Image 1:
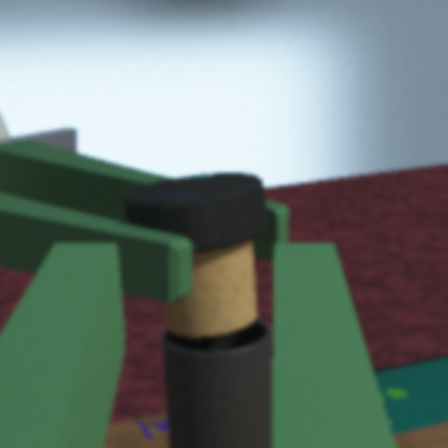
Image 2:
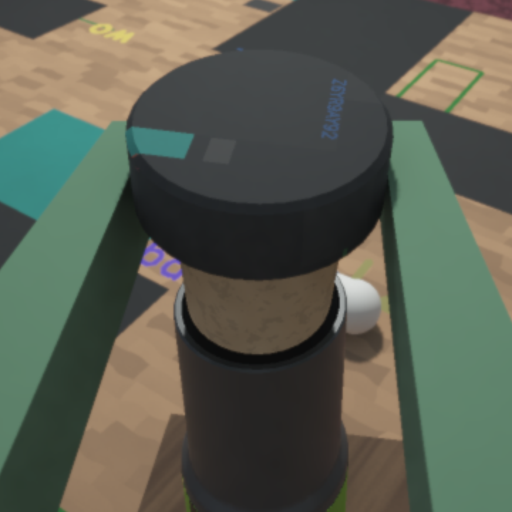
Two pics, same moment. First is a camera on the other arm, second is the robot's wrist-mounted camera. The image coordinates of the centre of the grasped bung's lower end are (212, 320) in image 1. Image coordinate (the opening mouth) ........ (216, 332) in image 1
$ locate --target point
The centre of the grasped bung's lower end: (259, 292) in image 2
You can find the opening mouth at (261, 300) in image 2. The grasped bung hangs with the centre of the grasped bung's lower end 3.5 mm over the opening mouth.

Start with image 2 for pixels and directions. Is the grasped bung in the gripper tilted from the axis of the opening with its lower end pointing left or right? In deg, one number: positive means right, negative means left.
-2

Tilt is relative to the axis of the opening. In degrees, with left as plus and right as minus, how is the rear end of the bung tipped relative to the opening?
-2°

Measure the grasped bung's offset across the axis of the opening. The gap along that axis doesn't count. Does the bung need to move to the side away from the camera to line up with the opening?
Yes

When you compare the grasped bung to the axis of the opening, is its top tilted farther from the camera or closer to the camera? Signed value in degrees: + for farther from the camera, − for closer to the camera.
-5
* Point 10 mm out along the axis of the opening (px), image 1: (215, 299)
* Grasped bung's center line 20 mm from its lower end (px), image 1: (202, 252)
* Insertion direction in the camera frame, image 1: [0.03, 0.97, 0.24]
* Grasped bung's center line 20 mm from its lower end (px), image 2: (260, 209)
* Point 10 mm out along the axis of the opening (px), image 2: (259, 258)
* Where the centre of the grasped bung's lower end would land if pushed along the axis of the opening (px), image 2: (260, 306)
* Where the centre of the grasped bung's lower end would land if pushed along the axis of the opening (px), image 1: (212, 331)
